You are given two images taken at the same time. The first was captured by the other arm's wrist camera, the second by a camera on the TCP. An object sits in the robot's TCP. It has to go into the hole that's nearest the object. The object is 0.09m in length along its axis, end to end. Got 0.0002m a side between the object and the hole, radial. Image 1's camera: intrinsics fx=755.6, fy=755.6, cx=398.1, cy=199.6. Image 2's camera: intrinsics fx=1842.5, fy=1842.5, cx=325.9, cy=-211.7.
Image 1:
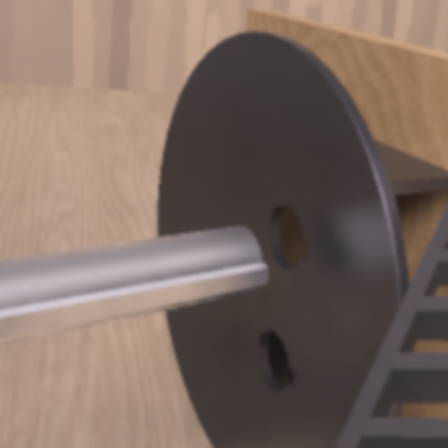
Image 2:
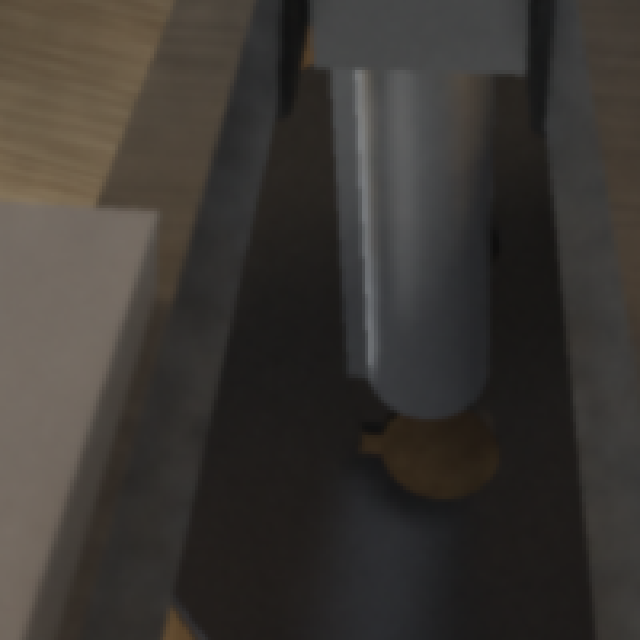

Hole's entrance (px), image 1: [285, 236]
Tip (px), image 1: [244, 259]
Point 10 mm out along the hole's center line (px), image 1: [246, 241]
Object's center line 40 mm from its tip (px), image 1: [54, 292]
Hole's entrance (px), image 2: [440, 443]
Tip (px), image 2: [428, 366]
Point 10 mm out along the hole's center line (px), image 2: [444, 397]
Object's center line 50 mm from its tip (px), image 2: [424, 85]
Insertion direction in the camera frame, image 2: [-0.01, 0.78, 0.62]
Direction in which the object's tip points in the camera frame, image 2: [0.04, 0.79, 0.61]
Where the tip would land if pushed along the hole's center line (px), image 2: [424, 419]
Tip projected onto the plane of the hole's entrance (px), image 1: [289, 252]
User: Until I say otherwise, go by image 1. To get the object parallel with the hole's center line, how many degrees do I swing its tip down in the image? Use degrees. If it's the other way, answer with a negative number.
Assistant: 2
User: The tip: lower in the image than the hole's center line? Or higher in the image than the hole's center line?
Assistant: Lower
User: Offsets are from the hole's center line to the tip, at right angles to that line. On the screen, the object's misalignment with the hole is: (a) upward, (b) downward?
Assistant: (b) downward
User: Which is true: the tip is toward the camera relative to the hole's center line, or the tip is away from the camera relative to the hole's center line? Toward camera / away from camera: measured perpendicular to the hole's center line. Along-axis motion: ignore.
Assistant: Toward
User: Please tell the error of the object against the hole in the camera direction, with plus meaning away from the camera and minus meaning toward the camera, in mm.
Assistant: -1 mm
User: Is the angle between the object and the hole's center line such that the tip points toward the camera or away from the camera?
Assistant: Away
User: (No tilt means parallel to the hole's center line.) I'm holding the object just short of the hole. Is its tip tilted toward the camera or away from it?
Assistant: Away from the camera.
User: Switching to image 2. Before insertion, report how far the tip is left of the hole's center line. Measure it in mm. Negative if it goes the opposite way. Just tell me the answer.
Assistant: 2
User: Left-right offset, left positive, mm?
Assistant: 2 mm
